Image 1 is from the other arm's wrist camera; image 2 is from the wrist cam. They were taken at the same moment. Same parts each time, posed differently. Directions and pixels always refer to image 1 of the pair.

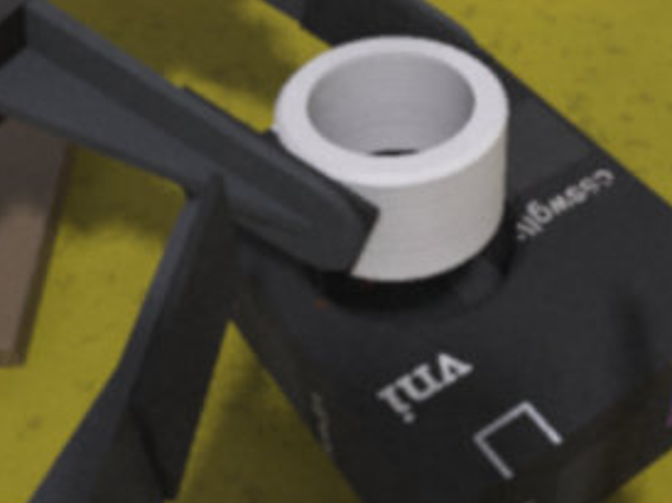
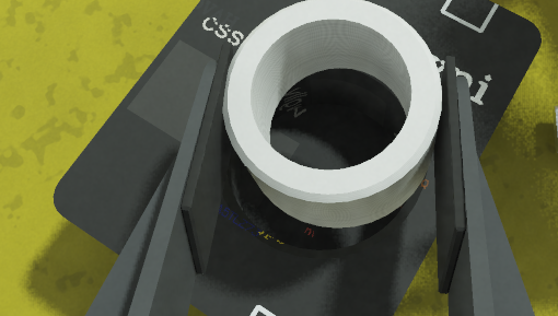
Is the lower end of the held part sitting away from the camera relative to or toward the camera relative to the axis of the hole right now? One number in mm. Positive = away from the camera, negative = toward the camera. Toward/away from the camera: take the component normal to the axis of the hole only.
-3.2
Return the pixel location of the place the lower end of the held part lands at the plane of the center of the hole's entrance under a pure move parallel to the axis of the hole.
(400, 242)
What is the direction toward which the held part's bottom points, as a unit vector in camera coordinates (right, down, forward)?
[0.01, 0.72, 0.69]

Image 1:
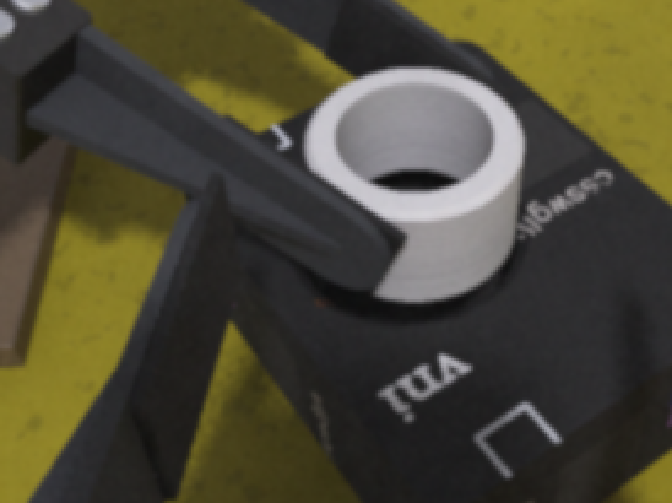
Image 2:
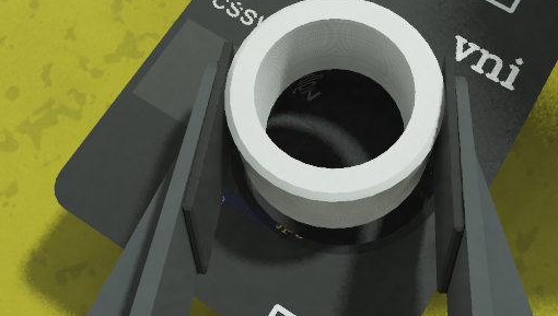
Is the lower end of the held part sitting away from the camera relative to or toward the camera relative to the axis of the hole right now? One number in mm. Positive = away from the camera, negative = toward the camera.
1.0
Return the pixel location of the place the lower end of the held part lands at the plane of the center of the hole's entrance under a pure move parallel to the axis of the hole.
(415, 224)
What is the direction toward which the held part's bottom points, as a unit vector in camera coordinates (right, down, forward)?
[-0.02, 0.68, 0.73]
